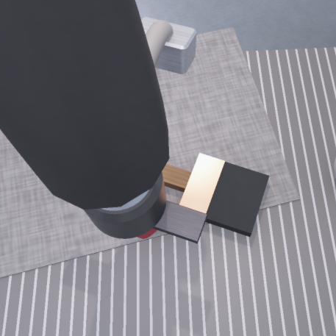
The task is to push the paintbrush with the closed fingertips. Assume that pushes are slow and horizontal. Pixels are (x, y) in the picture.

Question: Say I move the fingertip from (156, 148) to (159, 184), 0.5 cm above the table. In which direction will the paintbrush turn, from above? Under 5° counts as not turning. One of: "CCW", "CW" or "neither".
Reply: CCW
